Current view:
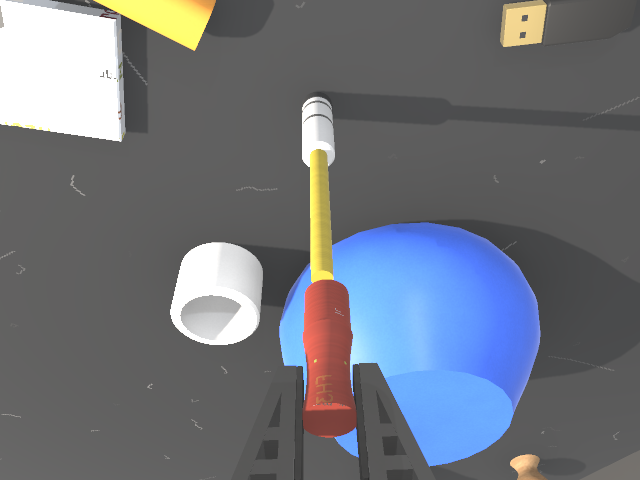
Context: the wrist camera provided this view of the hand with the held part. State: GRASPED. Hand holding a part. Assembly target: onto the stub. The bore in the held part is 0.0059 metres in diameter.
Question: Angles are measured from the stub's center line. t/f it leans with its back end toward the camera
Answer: true
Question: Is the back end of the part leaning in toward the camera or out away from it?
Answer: toward
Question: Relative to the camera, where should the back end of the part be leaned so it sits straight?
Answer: Away from the camera
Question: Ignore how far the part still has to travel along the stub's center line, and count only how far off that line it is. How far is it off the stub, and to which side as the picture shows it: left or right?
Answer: 0.9 mm to the right
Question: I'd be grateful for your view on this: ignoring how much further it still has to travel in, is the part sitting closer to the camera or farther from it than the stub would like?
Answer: closer
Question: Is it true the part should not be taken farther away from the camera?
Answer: No
